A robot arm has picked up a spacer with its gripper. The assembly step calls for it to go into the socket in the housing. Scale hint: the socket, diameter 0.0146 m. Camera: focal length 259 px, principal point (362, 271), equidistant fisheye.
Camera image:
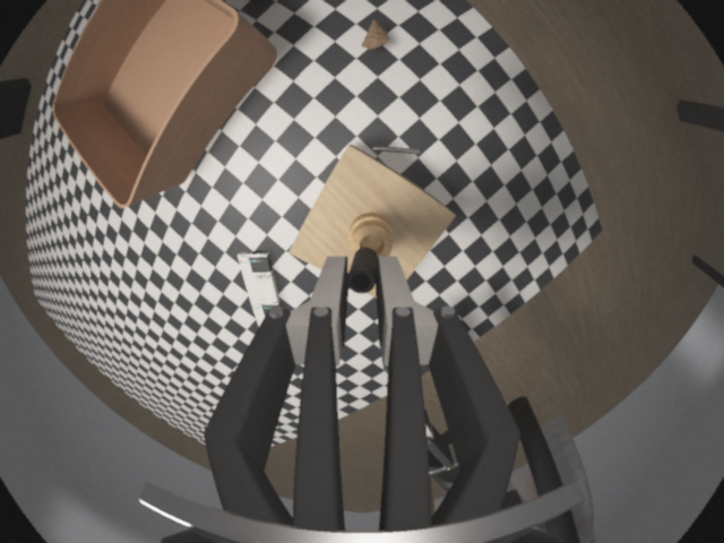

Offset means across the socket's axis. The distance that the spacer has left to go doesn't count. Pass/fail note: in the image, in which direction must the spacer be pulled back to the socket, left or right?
Right

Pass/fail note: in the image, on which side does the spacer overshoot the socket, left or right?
Left

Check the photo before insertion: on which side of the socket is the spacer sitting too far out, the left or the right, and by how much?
The left, 3.9 mm

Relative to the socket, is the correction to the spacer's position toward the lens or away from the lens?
Toward the lens

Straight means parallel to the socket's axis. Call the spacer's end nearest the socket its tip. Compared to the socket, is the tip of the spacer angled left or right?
Right.

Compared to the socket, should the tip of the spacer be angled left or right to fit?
Left.

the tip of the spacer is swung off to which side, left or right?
right
